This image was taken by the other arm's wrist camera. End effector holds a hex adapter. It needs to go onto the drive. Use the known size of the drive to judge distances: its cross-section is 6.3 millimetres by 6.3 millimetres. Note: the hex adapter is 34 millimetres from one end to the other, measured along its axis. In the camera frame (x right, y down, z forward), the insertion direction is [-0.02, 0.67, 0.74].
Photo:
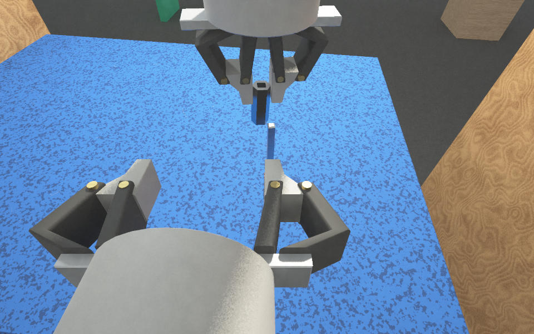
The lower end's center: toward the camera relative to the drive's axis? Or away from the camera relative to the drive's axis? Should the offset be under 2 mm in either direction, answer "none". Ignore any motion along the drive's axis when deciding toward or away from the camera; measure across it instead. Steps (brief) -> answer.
Lower end at [259, 120], drive at [271, 124]
Gap along the axis ≈ 1.2 mm
Pushed straight on, it lands at [259, 121]
Its miss has a component of 3.2 px away from the camera
Scale that way ≈ 0.74 px/mm
Offset = 3.2 / 0.74 = 4.3 mm
Answer: away
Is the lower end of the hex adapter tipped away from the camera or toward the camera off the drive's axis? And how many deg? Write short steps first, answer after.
If it were straight, the hex adapter would be seen about 52° from end-on
It's seen about 51° from end-on
Its tail end leans 52 - 51 = 1° toward the camera, so its lower end points away from the camera
Answer: away, 1°
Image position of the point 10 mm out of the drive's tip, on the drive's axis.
[271, 115]
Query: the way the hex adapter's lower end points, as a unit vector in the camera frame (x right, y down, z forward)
[-0.06, 0.65, 0.76]
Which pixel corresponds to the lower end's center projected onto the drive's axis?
[271, 123]
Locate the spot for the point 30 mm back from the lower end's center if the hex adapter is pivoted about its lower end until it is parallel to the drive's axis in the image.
[259, 89]
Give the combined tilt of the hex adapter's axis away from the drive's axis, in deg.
3°
